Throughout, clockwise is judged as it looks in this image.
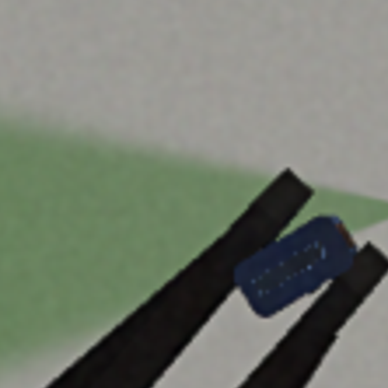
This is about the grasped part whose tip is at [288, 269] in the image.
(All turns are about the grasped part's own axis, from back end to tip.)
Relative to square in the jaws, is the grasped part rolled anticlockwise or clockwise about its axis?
clockwise

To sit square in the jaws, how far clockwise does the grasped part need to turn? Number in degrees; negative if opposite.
-16.8
